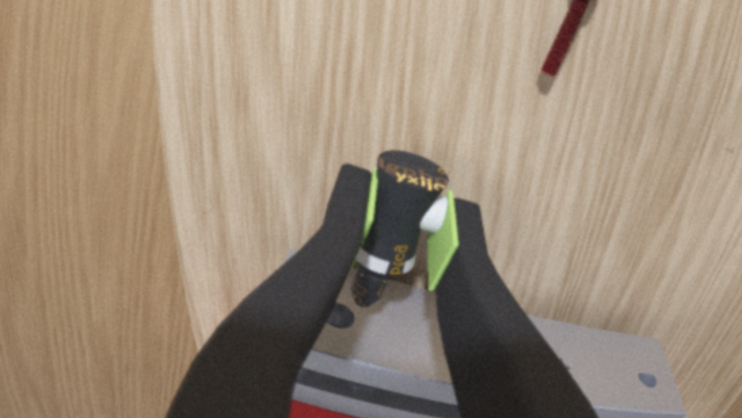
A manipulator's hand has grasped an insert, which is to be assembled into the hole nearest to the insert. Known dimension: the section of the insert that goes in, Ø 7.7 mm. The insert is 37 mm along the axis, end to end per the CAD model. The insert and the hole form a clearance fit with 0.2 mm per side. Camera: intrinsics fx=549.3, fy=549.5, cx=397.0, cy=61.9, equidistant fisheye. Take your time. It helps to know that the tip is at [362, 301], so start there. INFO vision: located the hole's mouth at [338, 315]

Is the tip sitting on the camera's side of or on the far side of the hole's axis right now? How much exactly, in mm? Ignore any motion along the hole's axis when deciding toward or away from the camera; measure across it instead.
0 mm

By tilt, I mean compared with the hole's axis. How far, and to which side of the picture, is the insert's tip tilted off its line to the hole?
3° to the right

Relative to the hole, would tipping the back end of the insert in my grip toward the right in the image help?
Yes

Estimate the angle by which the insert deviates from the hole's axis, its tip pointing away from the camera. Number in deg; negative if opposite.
-5

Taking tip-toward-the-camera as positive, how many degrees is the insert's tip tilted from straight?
5 degrees
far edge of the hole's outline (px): [343, 304]
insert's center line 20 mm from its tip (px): [387, 235]
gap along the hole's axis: 8 mm
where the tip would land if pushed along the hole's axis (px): [352, 322]
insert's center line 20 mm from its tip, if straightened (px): [390, 241]
